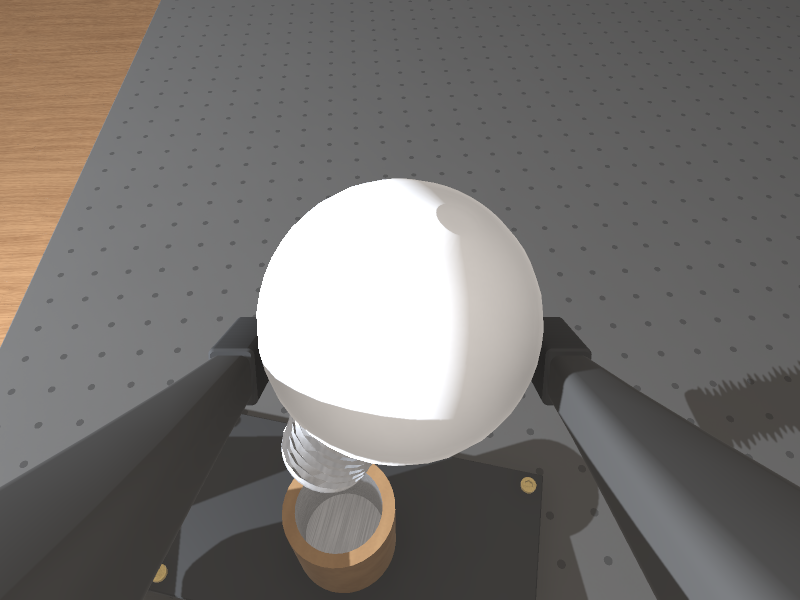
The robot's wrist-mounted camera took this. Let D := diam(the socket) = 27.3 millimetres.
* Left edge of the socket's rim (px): (295, 521)
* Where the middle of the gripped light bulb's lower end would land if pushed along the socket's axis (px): (335, 488)
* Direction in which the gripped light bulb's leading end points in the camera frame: [-0.35, 0.63, 0.69]
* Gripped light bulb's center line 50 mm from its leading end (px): (385, 346)
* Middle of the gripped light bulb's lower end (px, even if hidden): (325, 450)

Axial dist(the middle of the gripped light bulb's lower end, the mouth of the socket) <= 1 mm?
No

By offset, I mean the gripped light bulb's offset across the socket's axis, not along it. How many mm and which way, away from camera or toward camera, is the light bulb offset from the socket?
6.2 mm away from the camera.

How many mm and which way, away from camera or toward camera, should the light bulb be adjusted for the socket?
6.2 mm toward the camera.

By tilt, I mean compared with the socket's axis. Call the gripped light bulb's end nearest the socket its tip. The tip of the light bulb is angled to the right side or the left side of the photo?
It is angled to the left side.

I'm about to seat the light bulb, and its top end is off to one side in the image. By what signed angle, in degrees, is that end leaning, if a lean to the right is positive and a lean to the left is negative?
20.4°
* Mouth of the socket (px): (338, 507)
